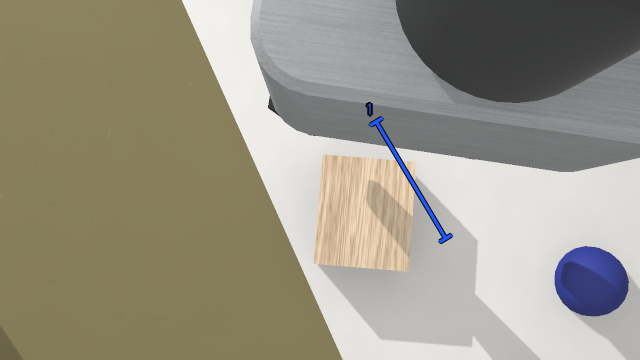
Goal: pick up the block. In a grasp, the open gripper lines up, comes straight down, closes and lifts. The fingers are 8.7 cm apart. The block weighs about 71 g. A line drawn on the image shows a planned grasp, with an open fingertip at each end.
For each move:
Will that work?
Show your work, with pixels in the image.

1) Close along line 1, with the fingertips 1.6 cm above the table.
Open fingertips: (376, 121) and (445, 238)
Way in: clear.
The fingers overlap it by 1.4 cm from their tips.
They meet a corner or a slope.
That's too steep for friction to hold.
Answer: No.
